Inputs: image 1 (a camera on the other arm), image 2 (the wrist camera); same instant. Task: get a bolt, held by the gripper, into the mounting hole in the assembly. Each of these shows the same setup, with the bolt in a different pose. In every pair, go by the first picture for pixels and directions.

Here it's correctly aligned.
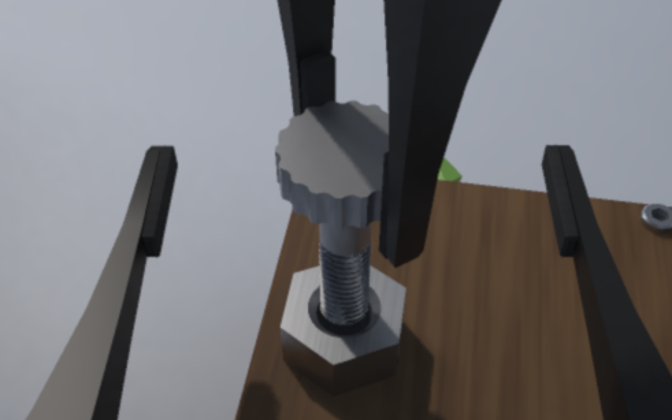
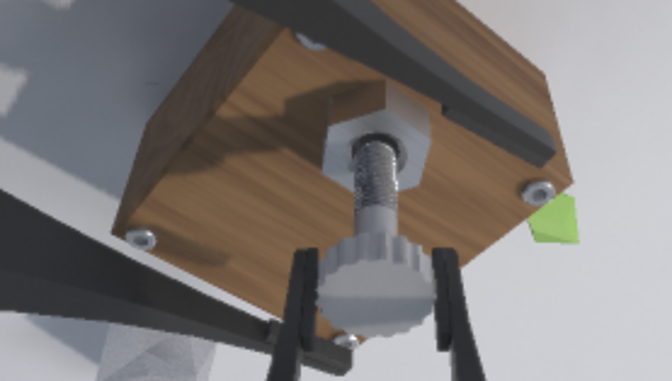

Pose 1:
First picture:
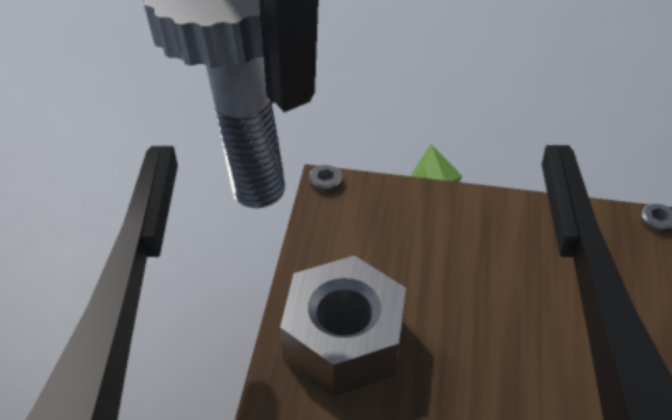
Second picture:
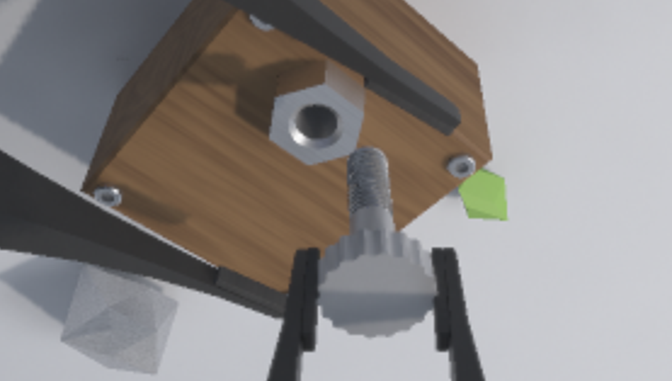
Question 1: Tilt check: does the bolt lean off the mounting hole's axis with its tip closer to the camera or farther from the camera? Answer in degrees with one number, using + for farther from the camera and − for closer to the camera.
-1

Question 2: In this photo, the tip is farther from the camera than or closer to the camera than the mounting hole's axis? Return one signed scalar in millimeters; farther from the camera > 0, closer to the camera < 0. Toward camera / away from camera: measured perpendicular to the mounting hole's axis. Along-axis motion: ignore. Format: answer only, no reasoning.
6
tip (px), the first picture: (259, 190)
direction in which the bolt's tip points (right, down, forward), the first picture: [0.06, 0.71, 0.70]
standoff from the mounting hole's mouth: 22 mm

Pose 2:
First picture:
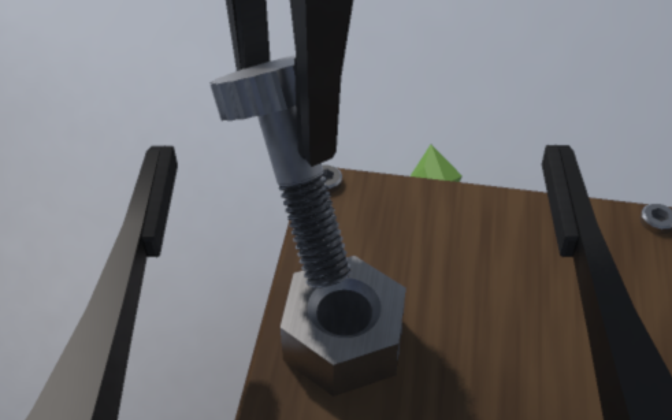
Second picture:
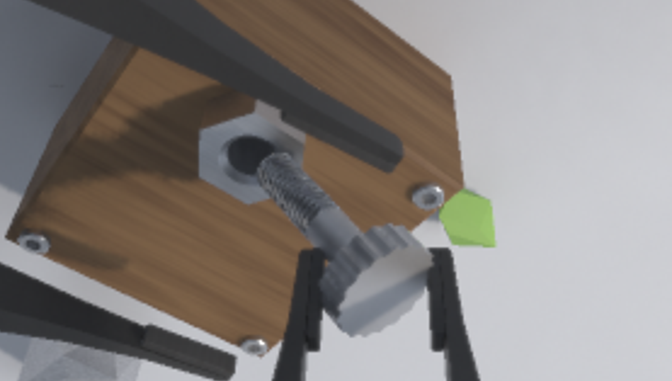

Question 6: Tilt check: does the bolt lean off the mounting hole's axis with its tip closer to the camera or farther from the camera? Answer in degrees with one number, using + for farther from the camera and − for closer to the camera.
-32

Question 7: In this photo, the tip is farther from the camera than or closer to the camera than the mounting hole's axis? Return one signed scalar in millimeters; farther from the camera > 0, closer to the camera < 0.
4
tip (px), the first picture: (329, 278)
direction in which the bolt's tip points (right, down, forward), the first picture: [0.26, 0.94, 0.23]
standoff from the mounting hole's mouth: 3 mm

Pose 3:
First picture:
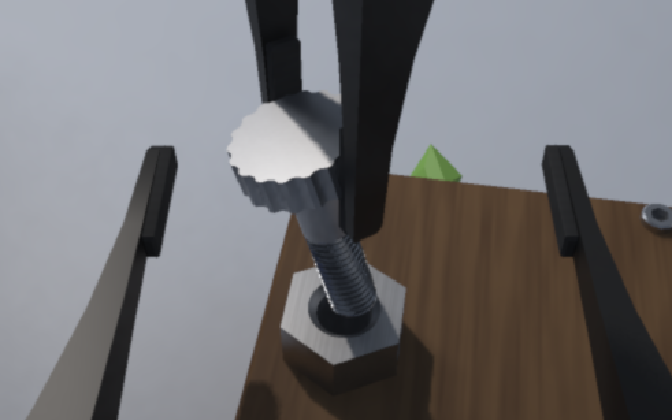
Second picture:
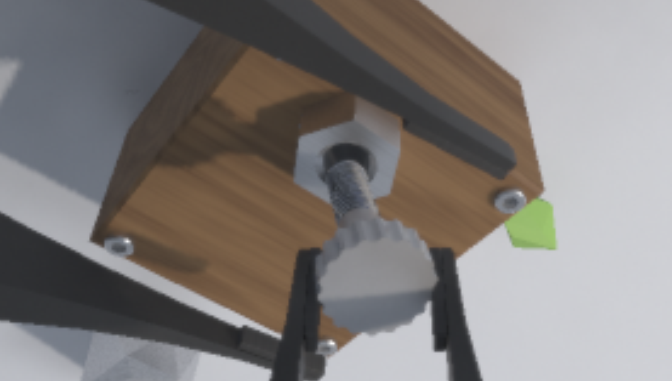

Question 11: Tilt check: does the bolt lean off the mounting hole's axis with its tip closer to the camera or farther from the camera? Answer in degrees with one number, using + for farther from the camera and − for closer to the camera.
-3

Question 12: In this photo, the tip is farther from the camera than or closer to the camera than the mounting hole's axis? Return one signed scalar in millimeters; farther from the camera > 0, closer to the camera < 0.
1
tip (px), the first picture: (354, 298)
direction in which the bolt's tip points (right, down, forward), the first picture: [0.23, 0.72, 0.66]
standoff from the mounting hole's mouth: 1 mm

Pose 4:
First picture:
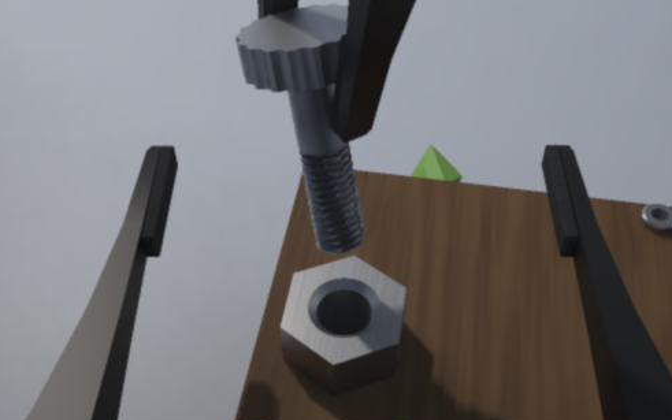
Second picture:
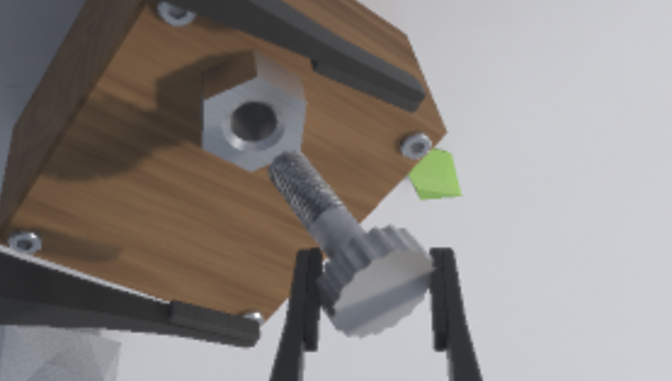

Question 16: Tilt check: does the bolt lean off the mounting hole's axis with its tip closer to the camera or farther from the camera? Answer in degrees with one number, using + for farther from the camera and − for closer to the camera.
-17

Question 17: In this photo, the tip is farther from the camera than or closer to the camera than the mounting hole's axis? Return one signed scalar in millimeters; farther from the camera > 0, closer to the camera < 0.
5
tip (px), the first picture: (341, 241)
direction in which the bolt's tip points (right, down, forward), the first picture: [0.14, 0.87, 0.47]
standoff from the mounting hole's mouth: 10 mm

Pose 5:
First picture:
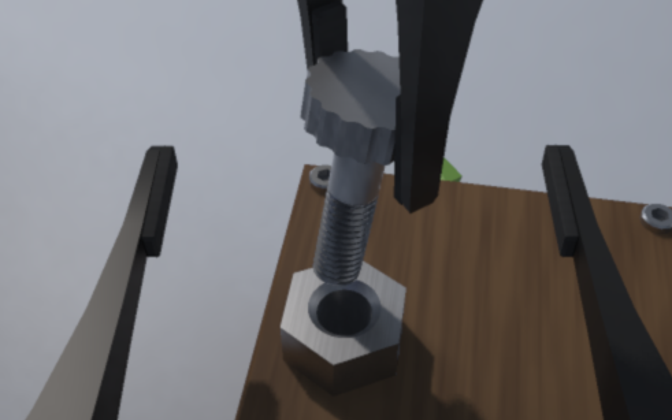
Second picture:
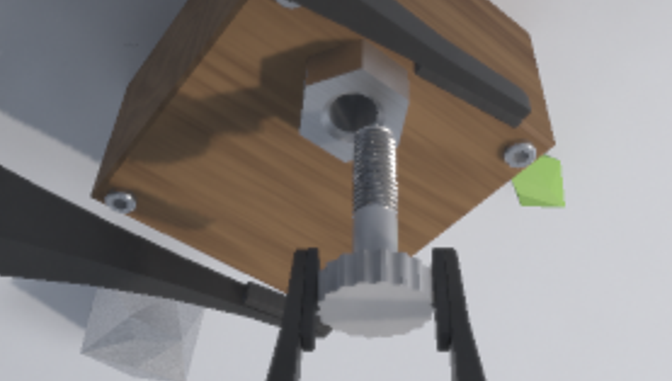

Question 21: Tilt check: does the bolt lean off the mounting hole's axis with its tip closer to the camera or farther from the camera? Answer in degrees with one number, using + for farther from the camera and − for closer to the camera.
-5

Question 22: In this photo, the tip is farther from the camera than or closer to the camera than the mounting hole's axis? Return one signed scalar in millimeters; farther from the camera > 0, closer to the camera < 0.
4
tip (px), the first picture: (336, 269)
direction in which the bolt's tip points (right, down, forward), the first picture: [-0.16, 0.76, 0.63]
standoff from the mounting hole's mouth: 5 mm
